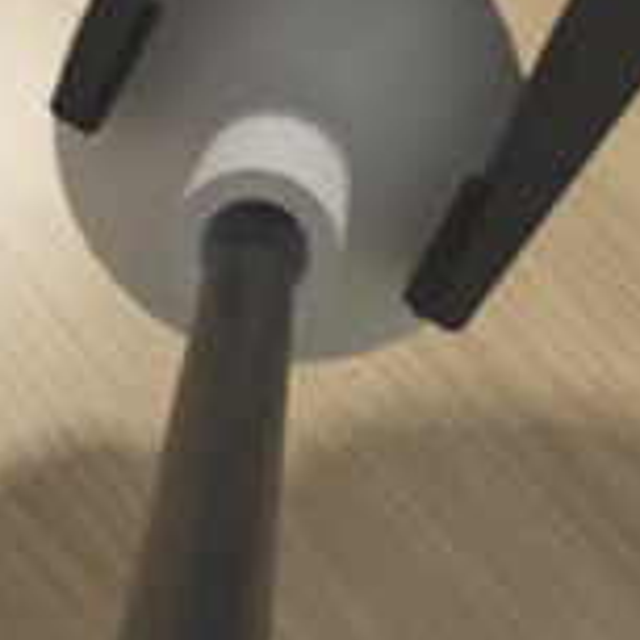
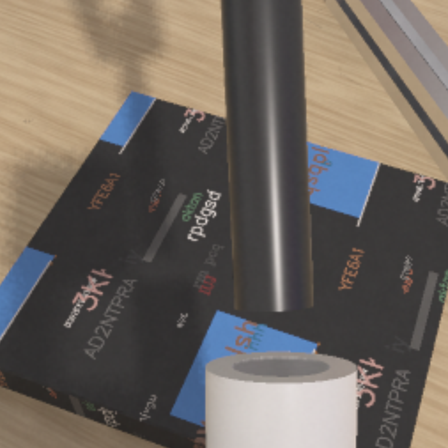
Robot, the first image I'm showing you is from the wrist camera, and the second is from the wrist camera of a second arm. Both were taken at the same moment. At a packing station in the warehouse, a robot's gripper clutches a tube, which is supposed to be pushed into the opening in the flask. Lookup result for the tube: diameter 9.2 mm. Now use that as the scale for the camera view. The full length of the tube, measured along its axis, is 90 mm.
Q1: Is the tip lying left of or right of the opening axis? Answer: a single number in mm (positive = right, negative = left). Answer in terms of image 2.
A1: -0.8
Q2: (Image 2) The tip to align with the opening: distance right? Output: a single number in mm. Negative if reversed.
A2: 0.8
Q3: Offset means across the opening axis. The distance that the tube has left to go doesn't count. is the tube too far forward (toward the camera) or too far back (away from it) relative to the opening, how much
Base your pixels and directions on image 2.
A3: too far back, 1.5 mm
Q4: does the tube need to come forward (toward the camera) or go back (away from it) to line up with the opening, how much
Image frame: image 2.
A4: forward, 1.5 mm
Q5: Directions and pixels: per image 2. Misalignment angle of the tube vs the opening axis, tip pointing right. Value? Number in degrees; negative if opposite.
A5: 3
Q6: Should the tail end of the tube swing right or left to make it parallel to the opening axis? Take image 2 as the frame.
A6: right
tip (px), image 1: [247, 289]
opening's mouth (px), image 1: [253, 252]
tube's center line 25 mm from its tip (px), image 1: [231, 395]
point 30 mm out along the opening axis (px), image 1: [223, 359]
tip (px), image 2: [274, 306]
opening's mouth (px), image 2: [280, 365]
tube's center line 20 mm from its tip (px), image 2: [266, 133]
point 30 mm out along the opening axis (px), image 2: [281, 100]
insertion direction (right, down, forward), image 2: [0.00, 1.00, 0.08]
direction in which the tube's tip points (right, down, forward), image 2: [0.04, 1.00, 0.07]
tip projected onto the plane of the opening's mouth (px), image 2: [274, 363]
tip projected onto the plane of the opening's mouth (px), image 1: [253, 268]
